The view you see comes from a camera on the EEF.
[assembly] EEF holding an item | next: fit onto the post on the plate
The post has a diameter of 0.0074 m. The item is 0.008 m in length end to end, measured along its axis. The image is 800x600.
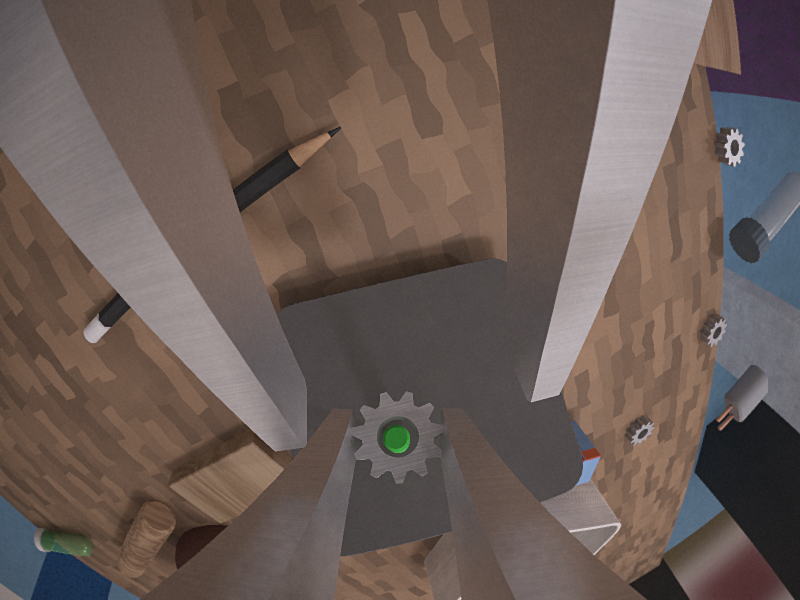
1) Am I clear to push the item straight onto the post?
Yes. It's lined up and straight, so slide it straight on.

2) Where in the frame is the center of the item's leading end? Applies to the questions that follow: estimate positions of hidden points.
[398, 438]

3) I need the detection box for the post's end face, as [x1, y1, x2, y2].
[385, 427, 407, 448]

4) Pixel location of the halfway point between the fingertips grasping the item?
[397, 432]

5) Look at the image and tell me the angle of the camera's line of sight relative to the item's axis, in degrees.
3 deg

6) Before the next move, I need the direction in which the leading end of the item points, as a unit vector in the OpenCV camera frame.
[0.00, 0.37, 0.93]

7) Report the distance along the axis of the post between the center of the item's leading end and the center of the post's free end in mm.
Hard to tell from nearly end-on: about 8 to 20 mm. A side view would settle it.

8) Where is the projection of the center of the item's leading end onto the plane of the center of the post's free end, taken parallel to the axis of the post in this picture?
[399, 440]
